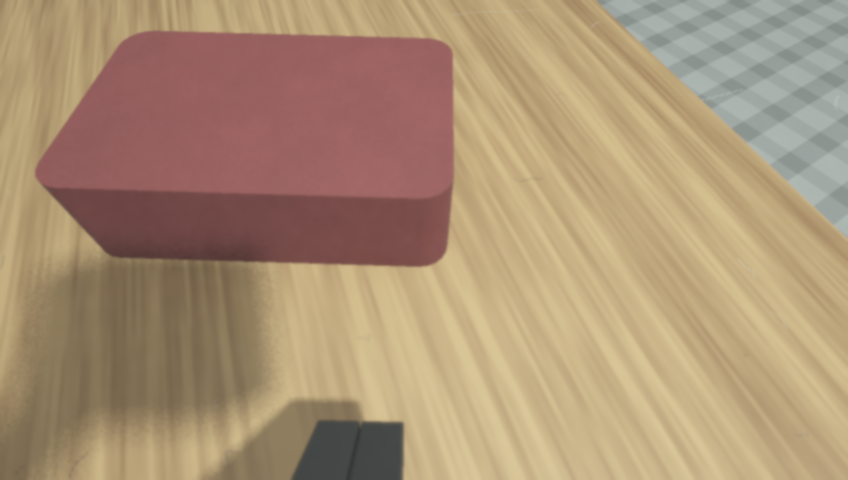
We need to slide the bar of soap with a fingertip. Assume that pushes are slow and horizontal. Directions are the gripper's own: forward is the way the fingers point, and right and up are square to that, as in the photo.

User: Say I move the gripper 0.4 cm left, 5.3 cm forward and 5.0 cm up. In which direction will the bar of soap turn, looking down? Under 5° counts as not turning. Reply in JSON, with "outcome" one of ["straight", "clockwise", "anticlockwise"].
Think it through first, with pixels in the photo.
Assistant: The push goes from [360, 473] to [371, 163].
In the photo, it goes mostly up.
The center of mass is at [280, 142]. Projected to the push's height, it's at [279, 138].
The push's line passes right of the center of mass.
Pushing up, right of the center of mass, turns it counterclockwise.
Answer: {"outcome": "anticlockwise"}
